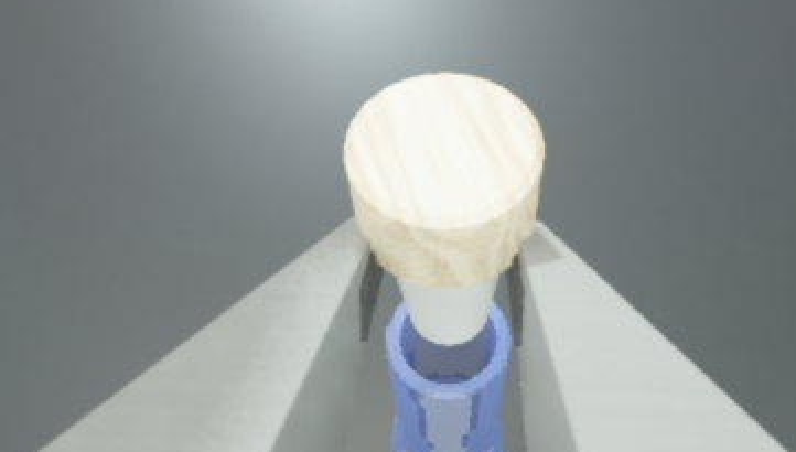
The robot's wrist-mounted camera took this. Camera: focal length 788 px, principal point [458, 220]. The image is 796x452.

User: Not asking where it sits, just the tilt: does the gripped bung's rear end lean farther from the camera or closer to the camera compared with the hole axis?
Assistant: Farther
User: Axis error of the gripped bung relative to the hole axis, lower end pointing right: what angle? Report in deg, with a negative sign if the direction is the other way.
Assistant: +1
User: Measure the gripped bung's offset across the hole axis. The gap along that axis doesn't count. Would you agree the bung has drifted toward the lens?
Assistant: Yes
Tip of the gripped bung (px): [449, 309]
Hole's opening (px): [448, 337]
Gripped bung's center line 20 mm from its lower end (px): [446, 241]
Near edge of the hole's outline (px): [447, 384]
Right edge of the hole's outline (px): [496, 338]
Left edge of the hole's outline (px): [399, 337]
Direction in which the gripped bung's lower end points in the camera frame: [0.00, 0.56, 0.83]
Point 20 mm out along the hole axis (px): [448, 284]
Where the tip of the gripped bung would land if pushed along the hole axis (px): [448, 344]
